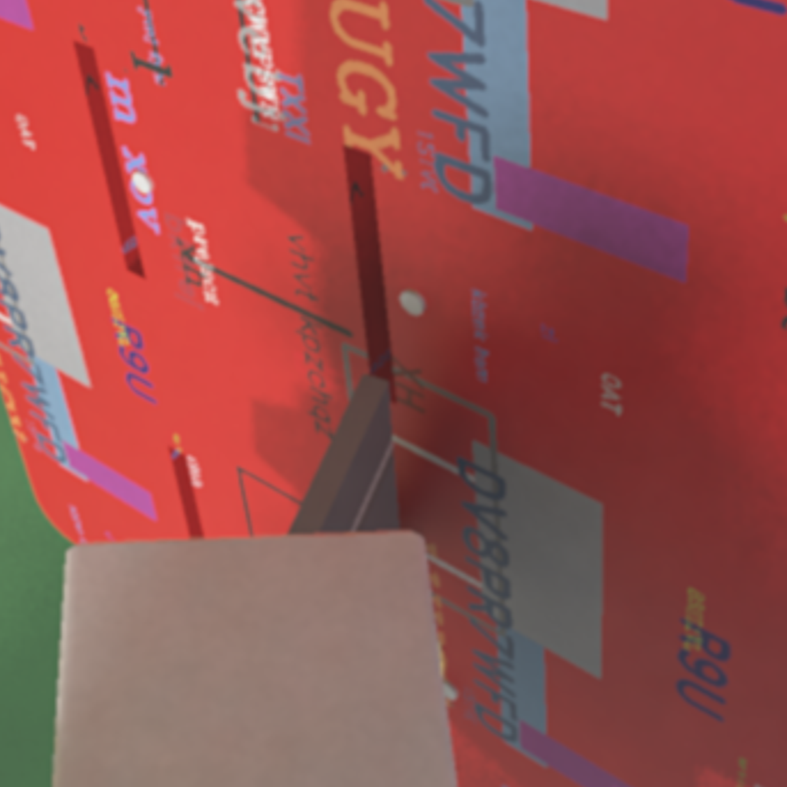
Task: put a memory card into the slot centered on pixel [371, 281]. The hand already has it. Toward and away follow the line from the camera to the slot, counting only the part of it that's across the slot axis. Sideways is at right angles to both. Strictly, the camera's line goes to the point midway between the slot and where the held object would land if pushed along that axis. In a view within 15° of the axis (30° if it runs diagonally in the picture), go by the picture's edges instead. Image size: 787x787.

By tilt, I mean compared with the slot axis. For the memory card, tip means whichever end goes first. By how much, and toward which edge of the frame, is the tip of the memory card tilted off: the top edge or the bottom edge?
19.5° toward the top edge
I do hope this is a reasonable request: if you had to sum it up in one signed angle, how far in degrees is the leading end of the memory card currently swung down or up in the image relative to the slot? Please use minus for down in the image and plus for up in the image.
+19.5°
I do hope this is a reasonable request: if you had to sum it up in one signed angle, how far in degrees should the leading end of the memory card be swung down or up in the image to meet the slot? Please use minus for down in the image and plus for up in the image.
-19.5°
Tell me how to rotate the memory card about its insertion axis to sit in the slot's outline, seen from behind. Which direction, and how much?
Counterclockwise, 8.9 degrees
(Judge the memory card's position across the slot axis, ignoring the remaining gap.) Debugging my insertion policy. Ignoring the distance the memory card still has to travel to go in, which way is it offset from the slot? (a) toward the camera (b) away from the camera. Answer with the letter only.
b
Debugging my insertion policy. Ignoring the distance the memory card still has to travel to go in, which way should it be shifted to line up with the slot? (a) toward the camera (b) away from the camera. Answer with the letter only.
a
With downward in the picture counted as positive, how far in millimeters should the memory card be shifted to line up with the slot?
-10.7 mm
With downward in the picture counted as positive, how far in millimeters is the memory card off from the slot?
+10.7 mm
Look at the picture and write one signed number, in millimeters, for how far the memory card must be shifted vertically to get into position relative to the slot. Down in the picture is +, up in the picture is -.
-10.7 mm
